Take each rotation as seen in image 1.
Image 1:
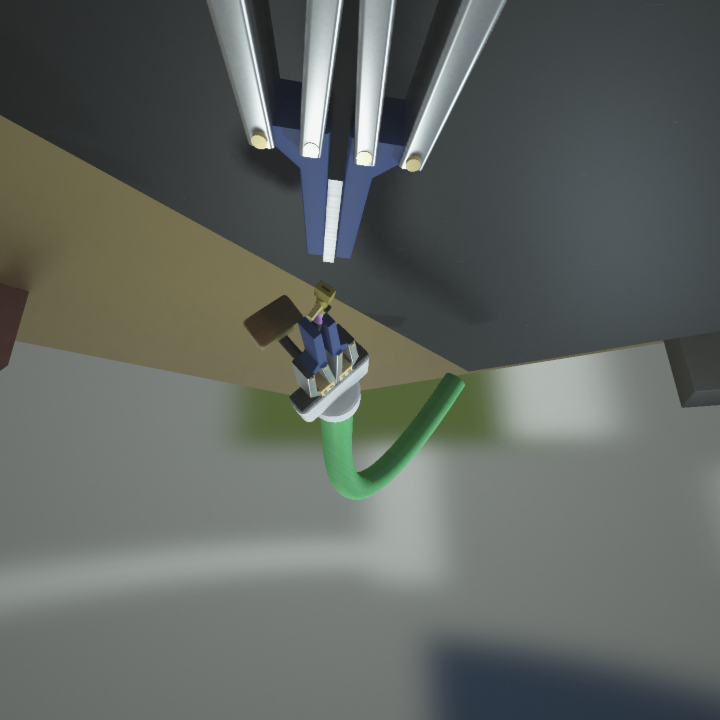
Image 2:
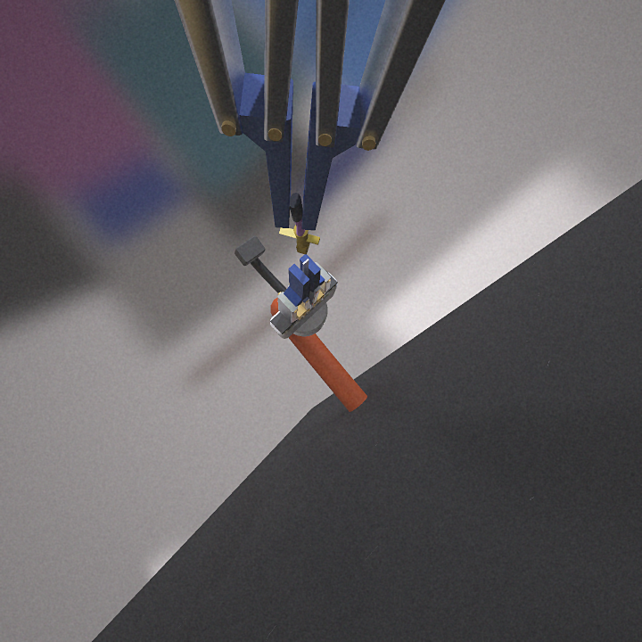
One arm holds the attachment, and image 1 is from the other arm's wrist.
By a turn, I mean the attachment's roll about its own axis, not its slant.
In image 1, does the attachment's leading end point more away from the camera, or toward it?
Toward
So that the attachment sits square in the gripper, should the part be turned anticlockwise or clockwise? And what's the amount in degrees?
14° clockwise
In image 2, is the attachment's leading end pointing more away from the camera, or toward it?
Away
